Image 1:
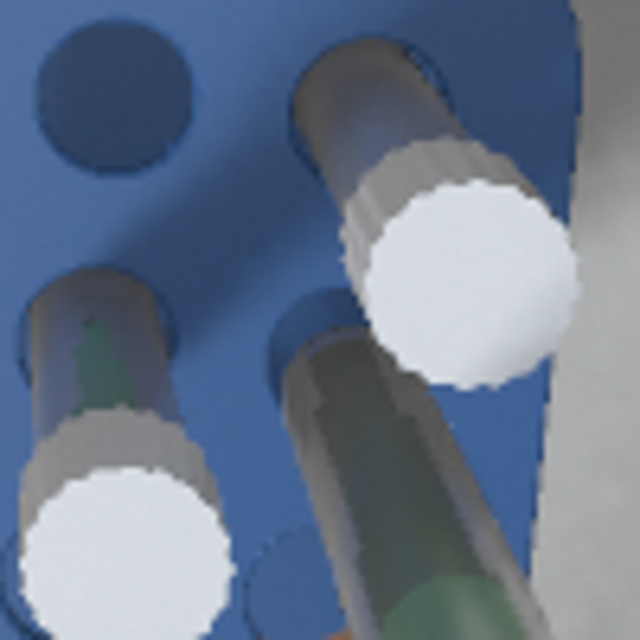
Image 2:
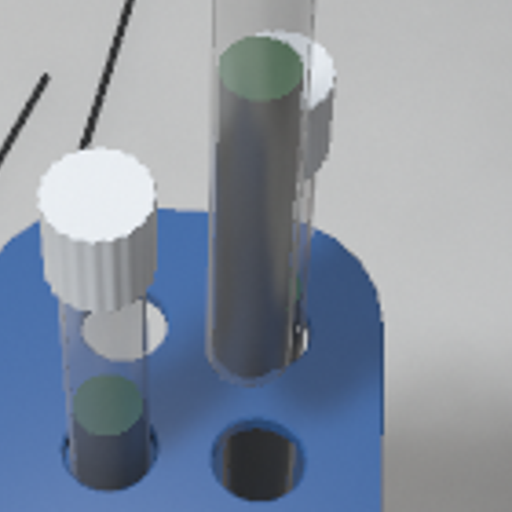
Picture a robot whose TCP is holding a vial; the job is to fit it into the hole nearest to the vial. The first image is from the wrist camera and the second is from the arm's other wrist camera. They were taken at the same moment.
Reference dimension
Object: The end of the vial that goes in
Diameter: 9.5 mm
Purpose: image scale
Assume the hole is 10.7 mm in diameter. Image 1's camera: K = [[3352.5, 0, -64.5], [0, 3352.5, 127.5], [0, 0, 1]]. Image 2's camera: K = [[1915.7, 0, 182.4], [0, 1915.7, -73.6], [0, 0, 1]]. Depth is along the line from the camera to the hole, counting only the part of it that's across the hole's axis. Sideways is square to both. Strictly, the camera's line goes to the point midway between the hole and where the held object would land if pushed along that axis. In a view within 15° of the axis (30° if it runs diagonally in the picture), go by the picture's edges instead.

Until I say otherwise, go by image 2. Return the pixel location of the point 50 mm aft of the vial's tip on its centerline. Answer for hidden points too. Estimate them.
(261, 56)
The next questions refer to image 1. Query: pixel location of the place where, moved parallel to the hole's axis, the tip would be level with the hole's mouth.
(324, 324)
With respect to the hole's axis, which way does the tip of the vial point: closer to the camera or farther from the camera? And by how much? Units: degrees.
0 deg
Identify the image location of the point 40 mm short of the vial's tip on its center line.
(434, 596)
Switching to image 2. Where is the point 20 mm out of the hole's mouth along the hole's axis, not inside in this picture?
(264, 363)
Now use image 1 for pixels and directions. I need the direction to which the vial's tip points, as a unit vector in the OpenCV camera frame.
[0.01, -0.19, 0.98]
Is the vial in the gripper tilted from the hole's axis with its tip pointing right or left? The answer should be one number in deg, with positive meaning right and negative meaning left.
0
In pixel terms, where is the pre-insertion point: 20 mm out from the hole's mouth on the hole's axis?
(379, 443)
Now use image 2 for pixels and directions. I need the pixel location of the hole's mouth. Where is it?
(259, 458)
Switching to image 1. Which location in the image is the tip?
(352, 392)
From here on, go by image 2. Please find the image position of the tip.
(248, 354)
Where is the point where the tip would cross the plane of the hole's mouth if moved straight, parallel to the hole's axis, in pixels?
(245, 437)
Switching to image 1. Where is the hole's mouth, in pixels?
(346, 362)
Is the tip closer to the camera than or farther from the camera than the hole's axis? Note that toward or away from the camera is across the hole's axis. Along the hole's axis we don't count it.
closer
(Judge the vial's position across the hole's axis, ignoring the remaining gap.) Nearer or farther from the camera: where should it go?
farther
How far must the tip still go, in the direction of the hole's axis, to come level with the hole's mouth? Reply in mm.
17.7 mm
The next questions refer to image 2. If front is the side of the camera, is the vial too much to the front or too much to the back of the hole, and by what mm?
Too much to the back, 2.7 mm.
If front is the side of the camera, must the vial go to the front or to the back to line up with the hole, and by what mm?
To the front, 2.7 mm.
